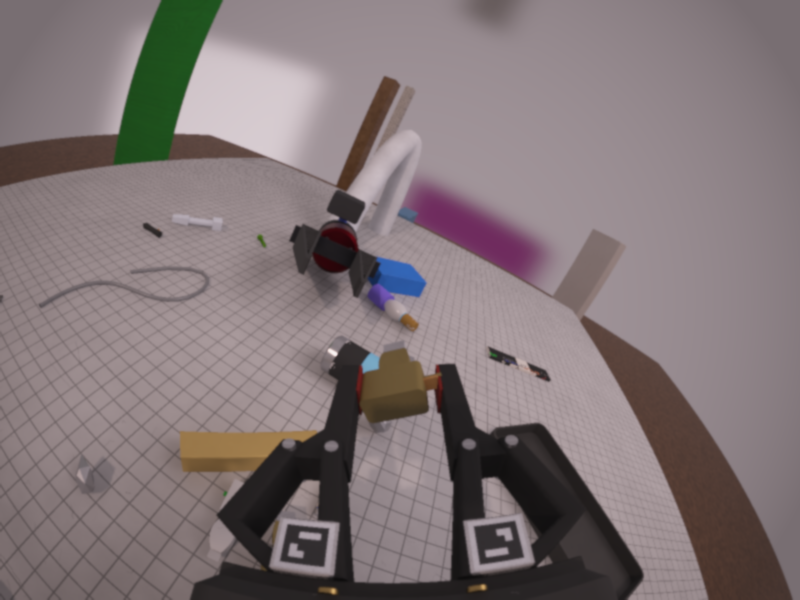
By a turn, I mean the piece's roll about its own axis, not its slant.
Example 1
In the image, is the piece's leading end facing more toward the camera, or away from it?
Away
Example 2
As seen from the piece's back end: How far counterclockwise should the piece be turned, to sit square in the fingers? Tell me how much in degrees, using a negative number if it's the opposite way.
-15
